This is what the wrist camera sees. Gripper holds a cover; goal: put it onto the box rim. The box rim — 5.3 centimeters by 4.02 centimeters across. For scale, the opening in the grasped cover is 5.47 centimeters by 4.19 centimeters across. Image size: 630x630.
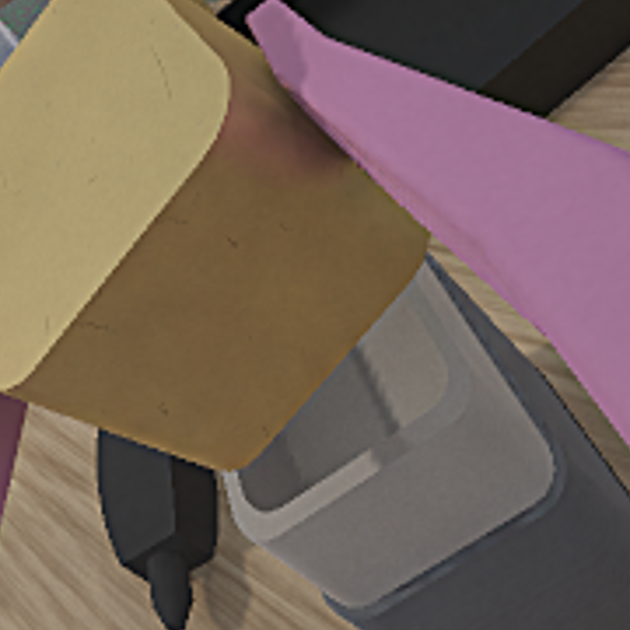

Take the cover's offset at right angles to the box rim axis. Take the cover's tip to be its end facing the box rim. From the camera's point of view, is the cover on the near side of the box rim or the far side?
The near side.
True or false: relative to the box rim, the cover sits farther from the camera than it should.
False
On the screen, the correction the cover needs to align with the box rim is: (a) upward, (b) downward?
(b) downward
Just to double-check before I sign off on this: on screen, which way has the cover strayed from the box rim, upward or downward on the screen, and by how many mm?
Upward, 5.2 mm
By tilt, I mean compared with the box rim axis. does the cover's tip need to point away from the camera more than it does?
no
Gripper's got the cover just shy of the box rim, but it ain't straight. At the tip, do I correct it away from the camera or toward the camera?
Toward
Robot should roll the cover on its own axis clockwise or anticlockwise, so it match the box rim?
clockwise
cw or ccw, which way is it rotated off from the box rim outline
ccw
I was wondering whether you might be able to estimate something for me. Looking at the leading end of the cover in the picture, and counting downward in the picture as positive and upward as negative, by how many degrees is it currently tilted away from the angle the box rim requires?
-11.4°
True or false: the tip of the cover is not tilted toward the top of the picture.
False
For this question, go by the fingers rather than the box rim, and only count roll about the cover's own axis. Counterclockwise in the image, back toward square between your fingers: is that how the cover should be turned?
No
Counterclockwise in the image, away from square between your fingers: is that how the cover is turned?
Yes
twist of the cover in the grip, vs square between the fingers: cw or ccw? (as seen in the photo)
ccw
